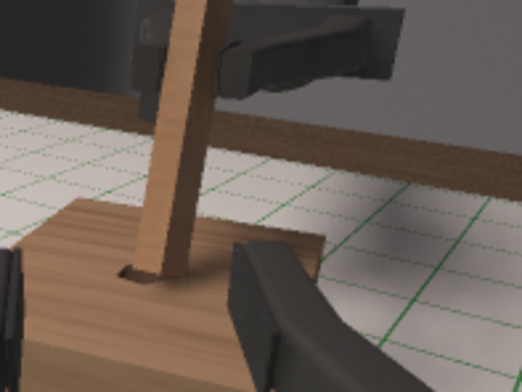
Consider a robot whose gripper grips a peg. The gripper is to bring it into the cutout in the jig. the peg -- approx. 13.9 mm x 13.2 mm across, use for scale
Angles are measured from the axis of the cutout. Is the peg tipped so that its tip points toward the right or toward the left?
Its tip points toward the left.

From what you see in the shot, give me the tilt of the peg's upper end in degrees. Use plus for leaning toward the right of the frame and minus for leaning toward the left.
4°

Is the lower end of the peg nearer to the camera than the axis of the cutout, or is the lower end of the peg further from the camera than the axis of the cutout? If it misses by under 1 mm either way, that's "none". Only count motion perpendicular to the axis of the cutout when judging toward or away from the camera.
nearer

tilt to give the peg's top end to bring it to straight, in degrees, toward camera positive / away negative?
+18°

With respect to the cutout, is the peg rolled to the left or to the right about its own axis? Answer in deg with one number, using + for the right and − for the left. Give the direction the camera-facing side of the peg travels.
0

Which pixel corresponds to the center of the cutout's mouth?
(141, 274)

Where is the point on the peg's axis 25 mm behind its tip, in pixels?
(174, 177)

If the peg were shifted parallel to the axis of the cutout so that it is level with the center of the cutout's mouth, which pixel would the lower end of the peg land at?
(157, 282)

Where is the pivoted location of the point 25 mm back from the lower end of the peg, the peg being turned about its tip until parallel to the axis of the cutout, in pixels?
(166, 180)

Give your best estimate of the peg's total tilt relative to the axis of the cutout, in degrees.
18
